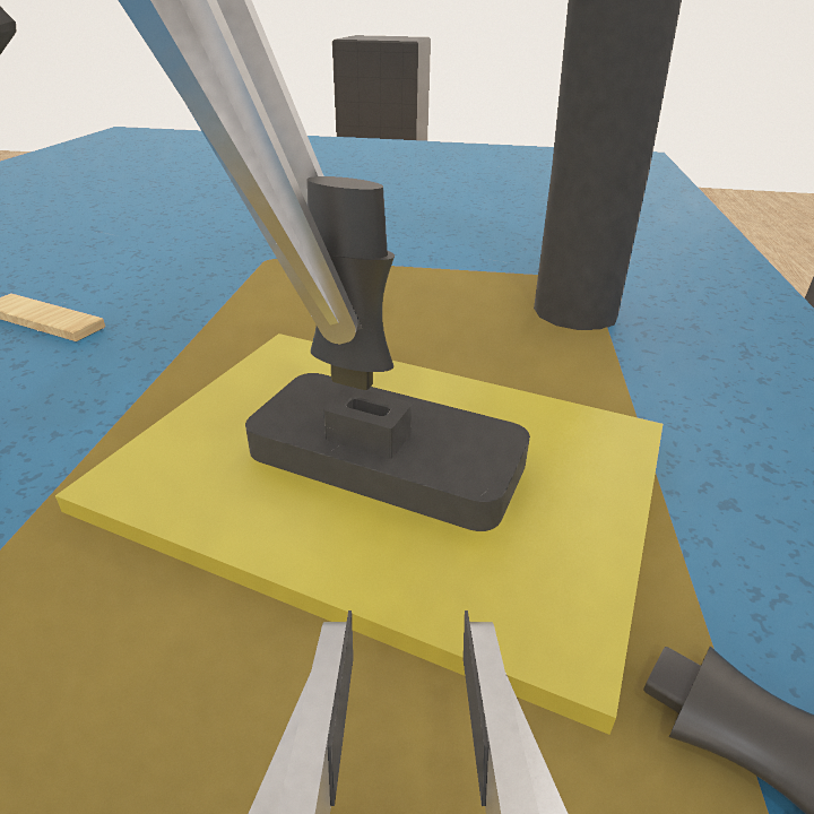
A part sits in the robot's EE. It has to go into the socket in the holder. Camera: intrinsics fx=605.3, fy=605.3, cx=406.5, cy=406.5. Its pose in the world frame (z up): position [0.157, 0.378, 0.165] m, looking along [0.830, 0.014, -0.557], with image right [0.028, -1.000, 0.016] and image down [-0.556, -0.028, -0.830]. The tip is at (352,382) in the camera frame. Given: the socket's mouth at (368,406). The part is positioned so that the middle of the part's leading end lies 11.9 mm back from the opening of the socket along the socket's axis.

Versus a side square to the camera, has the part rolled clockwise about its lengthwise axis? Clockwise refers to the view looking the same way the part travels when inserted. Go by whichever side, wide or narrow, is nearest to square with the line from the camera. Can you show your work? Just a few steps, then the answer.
Across its tip, its midline runs from (334,378) to (370,387)
Square to the camera, that would run from (331,383) to (372,382)
So it's rolled about 30° clockwise
Answer: yes
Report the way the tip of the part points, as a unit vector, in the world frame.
[0.00, 0.00, -1.00]
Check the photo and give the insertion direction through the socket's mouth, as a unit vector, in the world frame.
[0.00, 0.00, -1.00]
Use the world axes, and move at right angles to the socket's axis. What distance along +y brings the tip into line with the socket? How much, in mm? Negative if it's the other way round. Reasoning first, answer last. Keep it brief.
Move right ≈ 5.6 mm, along [0.11, -0.99, 0.00]
Move farther from the camera ≈ 2.1 mm, along [0.99, 0.11, 0.00]
y: 5.6 × -0.99 + 2.1 × 0.11 = -5.3 mm
Answer: -5.3
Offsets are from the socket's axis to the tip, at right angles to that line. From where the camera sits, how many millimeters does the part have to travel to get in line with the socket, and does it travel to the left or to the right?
5.6 mm, to the right
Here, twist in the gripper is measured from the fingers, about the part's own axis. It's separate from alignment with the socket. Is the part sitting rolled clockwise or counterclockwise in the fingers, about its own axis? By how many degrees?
clockwise, 18°
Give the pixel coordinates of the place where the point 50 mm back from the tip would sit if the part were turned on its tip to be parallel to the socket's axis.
(346,249)
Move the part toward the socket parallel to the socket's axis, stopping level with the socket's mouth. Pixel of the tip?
(353,409)
